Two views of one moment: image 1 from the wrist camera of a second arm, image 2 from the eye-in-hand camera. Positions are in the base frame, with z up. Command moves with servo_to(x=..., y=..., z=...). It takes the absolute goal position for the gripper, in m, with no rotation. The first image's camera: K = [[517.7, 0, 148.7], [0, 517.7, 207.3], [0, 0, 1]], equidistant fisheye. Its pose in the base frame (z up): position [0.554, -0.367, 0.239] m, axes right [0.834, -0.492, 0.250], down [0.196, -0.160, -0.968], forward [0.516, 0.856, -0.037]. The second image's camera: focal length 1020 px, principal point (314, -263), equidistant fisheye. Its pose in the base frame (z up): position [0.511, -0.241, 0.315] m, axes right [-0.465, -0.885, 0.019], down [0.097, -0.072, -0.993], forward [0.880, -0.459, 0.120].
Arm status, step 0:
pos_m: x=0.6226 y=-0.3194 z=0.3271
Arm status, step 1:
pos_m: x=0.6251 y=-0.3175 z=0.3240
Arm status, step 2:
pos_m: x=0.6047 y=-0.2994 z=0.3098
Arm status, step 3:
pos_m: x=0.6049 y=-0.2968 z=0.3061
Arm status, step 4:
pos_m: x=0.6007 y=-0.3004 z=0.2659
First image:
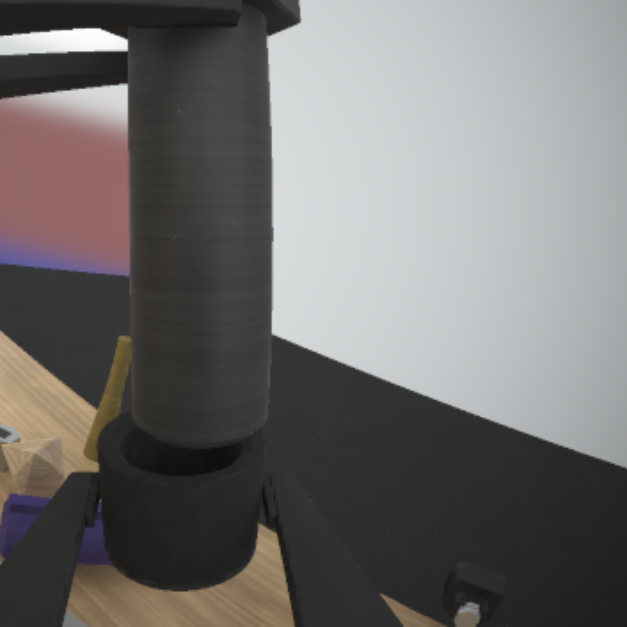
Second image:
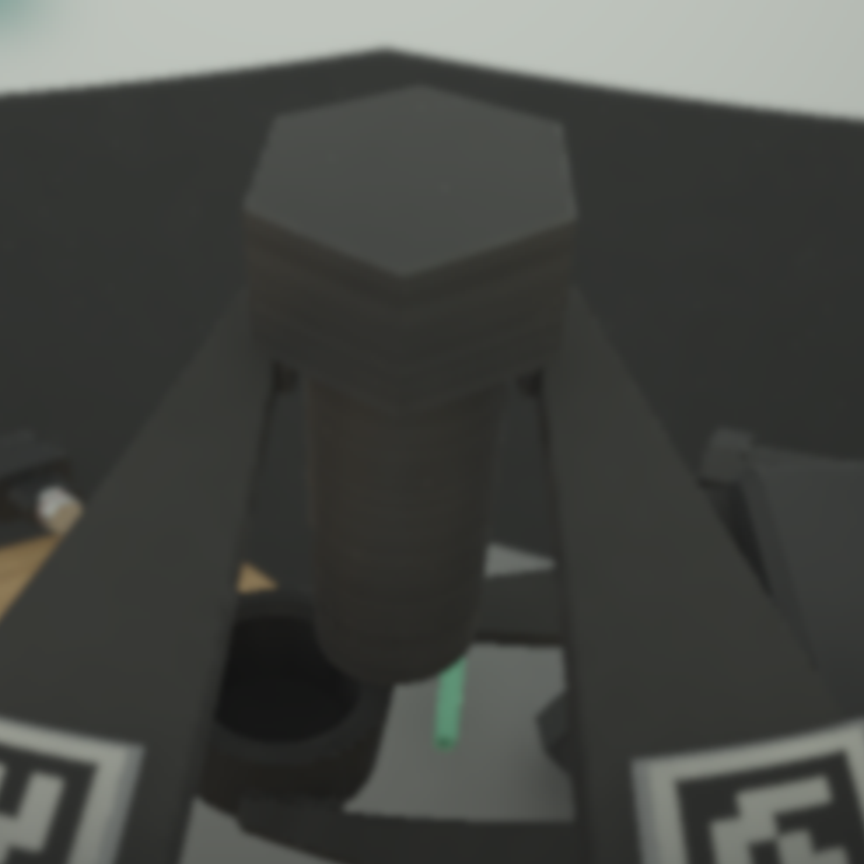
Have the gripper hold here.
servo_to(x=0.6007, y=-0.3004, z=0.2659)

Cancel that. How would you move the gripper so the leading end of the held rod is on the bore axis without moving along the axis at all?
servo_to(x=0.6069, y=-0.2855, z=0.2660)
